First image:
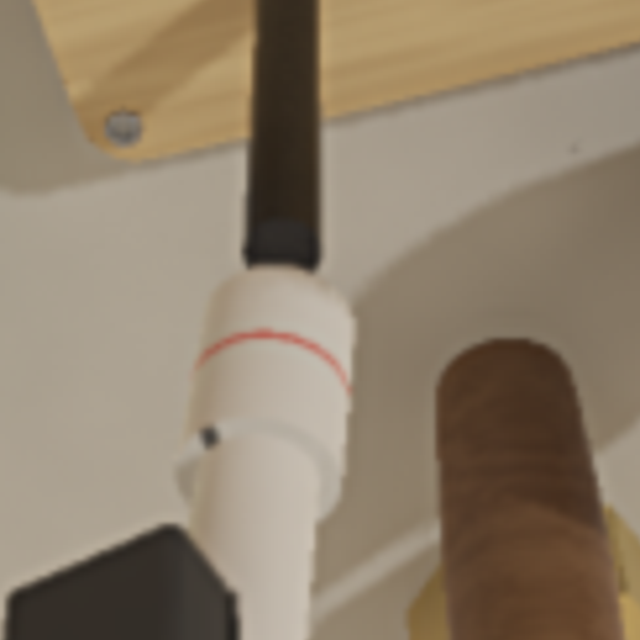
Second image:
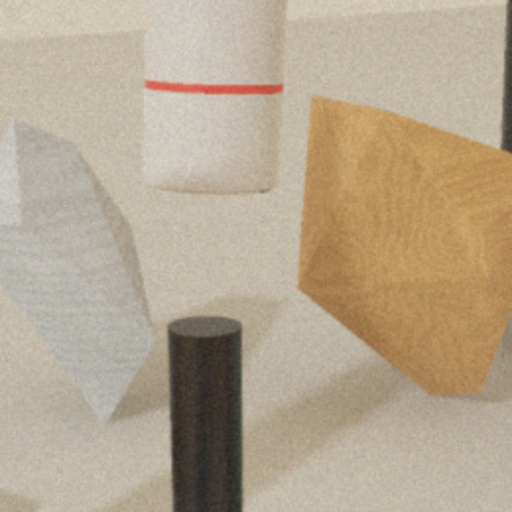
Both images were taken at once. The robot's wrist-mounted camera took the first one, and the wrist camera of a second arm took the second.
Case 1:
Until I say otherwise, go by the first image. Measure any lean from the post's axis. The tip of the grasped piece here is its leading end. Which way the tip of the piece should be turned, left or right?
It should be turned to the left.
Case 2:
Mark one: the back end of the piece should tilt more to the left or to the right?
right
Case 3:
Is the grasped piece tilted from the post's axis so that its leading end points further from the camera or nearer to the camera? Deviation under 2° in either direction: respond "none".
nearer
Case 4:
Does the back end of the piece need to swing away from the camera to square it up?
No
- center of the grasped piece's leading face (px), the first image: (278, 323)
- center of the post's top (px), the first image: (282, 252)
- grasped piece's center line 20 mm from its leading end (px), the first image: (257, 486)
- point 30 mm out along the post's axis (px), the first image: (277, 462)
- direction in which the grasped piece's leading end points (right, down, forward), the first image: [0.12, -0.46, 0.88]
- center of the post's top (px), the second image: (204, 325)
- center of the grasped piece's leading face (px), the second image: (210, 186)
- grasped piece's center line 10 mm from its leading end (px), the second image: (214, 77)
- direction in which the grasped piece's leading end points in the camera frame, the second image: [-0.03, 0.94, 0.34]
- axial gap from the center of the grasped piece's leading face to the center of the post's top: 1.44 cm
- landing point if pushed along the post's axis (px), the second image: (212, 332)
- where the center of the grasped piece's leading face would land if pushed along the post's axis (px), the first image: (280, 231)
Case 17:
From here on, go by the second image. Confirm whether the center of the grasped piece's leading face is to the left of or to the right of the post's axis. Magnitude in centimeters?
0.08 cm right
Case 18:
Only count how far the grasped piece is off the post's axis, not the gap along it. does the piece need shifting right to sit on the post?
no
